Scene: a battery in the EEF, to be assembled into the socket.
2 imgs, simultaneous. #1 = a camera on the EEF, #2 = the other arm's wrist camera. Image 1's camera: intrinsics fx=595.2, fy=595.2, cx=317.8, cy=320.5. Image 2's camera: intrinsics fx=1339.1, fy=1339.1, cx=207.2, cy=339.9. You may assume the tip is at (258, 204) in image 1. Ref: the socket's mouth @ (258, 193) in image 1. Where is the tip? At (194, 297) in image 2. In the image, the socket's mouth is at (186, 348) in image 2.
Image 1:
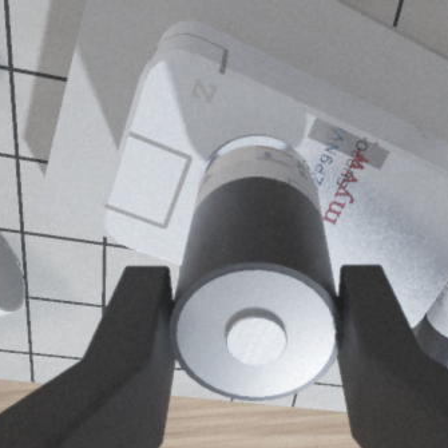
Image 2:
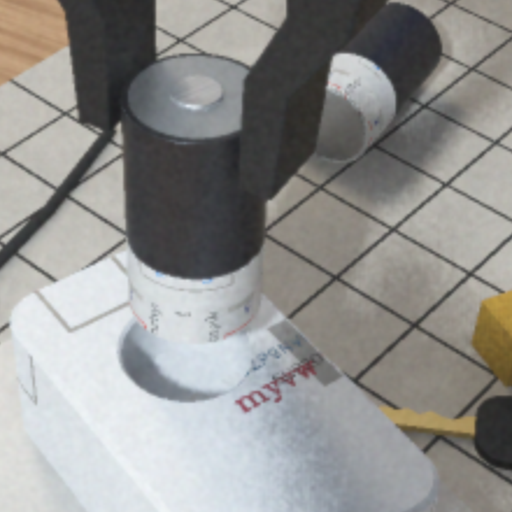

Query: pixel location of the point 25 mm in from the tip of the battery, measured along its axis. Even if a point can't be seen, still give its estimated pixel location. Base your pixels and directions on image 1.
(258, 247)
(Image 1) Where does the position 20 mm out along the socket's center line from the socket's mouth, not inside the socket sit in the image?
(259, 224)
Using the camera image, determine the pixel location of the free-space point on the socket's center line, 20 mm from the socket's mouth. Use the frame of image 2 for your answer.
(187, 293)
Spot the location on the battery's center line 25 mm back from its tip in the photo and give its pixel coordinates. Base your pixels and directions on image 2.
(195, 221)
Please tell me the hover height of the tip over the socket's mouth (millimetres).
15.3 mm
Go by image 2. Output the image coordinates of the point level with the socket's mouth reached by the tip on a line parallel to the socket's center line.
(194, 339)
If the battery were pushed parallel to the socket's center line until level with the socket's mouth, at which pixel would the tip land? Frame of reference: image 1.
(258, 181)
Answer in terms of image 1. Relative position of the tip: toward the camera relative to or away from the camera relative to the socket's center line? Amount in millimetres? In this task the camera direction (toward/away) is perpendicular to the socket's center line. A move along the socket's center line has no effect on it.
Toward, 3.7 mm
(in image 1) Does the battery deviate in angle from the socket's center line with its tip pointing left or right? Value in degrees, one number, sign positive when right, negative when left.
1
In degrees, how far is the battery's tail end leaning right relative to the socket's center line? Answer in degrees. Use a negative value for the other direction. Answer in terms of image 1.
-1
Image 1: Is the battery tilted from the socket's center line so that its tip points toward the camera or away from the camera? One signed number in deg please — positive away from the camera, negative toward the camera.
1
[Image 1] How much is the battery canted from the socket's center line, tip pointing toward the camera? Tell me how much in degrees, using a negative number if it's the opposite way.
-1
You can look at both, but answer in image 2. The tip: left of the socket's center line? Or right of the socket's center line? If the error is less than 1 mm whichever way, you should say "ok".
Right
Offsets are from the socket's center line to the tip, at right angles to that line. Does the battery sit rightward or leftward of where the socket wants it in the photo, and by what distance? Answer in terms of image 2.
Rightward, 1.8 mm
